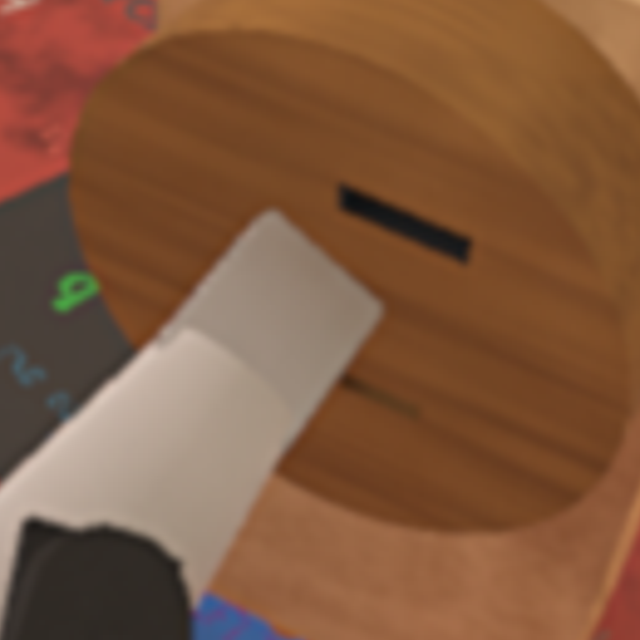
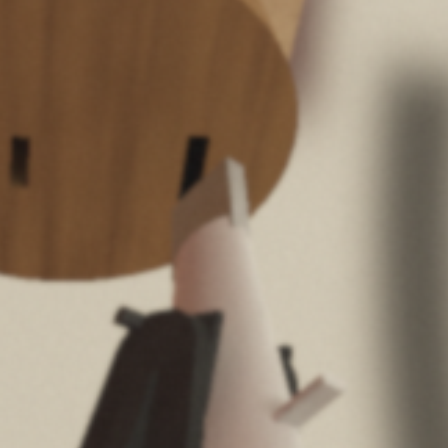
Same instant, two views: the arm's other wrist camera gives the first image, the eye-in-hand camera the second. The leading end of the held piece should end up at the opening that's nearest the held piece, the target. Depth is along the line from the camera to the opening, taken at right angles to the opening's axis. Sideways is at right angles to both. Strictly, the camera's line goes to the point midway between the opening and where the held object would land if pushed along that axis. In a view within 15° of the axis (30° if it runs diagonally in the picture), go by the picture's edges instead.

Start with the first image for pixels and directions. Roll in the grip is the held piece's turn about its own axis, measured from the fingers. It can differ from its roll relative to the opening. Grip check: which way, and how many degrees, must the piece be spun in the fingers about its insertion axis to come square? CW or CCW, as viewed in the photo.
CW 10°
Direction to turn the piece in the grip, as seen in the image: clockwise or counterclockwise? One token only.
clockwise
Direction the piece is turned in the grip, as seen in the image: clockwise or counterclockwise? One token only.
counterclockwise
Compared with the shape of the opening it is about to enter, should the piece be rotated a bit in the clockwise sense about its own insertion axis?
No
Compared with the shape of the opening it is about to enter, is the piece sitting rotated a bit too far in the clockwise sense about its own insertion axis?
Yes
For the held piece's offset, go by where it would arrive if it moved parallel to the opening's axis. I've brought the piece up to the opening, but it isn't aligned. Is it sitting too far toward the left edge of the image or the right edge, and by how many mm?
The left edge, 3.5 mm
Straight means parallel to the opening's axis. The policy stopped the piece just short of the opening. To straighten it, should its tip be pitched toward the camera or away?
Its tip should be pitched away from the camera.
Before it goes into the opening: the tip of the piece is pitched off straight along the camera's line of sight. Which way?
Toward the lens
